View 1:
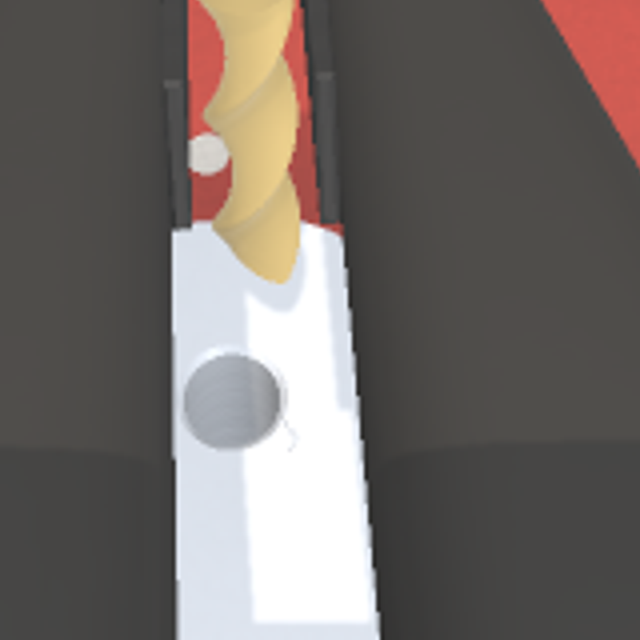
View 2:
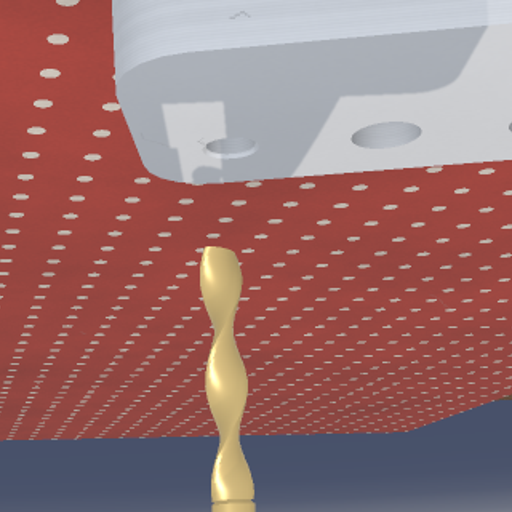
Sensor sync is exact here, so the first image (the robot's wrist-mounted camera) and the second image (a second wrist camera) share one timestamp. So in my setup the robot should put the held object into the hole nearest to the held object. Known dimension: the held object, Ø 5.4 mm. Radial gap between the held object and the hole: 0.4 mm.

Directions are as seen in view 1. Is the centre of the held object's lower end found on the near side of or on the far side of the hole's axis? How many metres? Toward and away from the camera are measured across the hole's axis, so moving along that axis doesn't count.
Far side, 0.0040 m
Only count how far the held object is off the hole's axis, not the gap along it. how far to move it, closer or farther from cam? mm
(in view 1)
closer, 4.0 mm
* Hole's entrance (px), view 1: [231, 397]
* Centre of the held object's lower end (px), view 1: [257, 251]
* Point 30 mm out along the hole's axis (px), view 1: [215, 172]
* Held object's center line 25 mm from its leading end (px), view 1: [246, 44]
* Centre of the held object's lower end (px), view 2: [219, 250]
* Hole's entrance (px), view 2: [230, 148]
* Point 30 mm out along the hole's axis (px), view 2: [243, 384]
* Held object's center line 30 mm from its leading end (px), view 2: [232, 484]
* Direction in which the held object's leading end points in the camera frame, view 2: [-0.05, -0.99, 0.09]
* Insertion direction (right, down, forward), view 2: [-0.05, -0.99, 0.09]
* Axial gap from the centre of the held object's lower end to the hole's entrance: 0.0119 m
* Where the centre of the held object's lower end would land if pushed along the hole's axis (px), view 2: [214, 161]
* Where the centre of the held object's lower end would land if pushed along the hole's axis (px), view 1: [261, 335]
